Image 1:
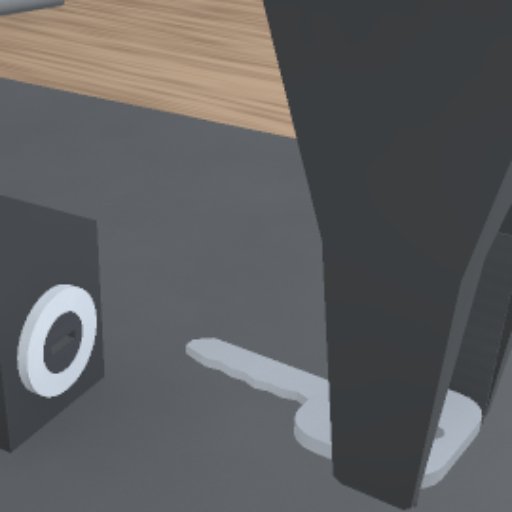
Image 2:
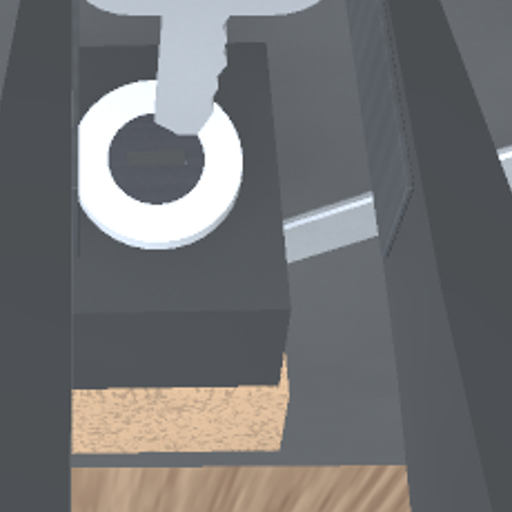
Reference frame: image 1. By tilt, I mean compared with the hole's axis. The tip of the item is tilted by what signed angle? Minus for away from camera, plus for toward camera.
-1.5°
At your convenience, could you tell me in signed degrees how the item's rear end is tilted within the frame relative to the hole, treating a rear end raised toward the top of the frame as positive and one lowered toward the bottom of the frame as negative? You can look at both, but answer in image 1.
-2.8°
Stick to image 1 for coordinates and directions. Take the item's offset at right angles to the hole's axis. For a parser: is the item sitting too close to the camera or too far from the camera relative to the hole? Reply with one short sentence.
It is too close to the camera.
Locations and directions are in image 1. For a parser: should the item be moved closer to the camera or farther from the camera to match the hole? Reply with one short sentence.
It should be moved farther from the camera.
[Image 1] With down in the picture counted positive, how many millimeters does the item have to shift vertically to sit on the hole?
7.4 mm
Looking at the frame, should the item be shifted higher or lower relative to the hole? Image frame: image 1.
Lower
